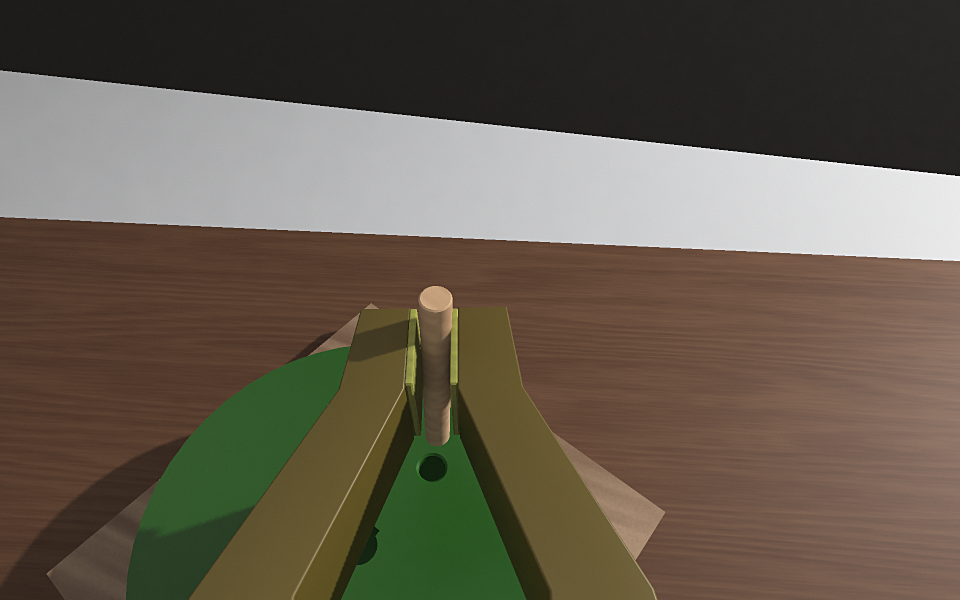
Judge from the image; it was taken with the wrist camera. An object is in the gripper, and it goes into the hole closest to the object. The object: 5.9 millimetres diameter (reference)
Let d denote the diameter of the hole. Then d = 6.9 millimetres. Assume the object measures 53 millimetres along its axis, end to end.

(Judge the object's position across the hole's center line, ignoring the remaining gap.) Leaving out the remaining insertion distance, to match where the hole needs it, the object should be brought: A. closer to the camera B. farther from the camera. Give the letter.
A

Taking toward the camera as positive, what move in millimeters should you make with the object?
2.7 mm

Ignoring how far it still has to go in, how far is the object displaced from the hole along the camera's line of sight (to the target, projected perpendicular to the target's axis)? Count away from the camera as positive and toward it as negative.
+2.7 mm

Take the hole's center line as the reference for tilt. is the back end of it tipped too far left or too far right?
right

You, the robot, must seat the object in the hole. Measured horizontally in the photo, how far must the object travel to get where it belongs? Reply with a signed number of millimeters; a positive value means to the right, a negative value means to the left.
-2.4 mm

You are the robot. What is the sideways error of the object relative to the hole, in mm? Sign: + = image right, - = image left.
+2.4 mm

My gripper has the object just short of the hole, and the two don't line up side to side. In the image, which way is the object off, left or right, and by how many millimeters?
Right, 2.4 mm
